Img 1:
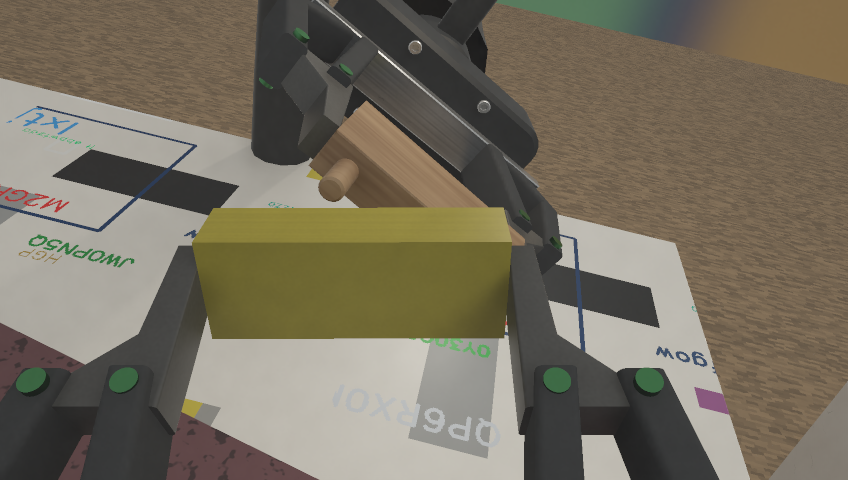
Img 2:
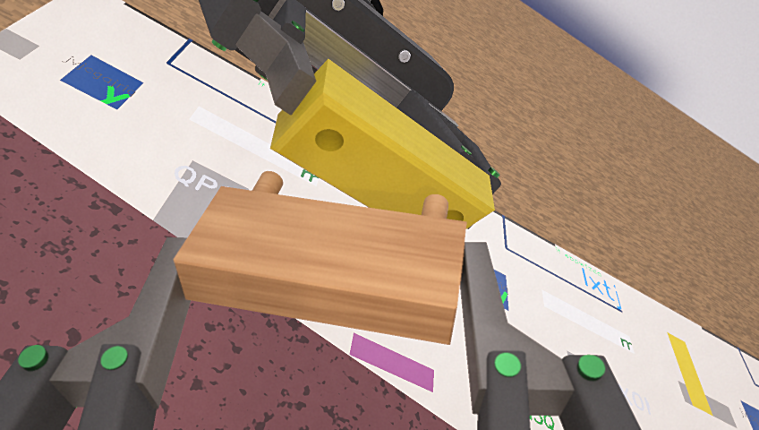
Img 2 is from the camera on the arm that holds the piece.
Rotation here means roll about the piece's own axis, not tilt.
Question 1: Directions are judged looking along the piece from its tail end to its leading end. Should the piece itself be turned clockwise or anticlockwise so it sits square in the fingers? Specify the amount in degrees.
anticlockwise, 2°
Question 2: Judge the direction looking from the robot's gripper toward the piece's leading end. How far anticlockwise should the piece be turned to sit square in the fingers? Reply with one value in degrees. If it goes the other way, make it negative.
2
